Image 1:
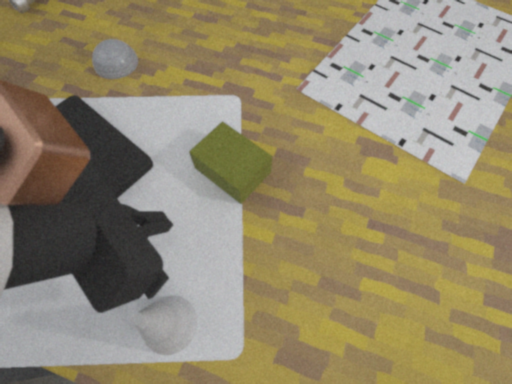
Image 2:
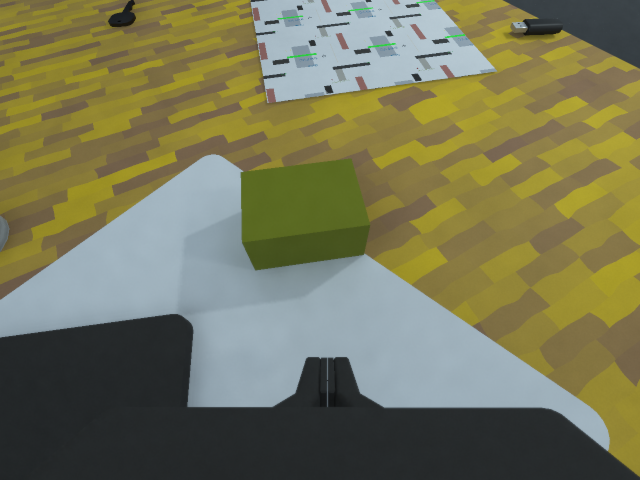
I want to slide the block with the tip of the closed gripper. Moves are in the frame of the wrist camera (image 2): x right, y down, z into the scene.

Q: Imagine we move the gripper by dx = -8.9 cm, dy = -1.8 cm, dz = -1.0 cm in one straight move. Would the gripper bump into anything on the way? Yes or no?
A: No
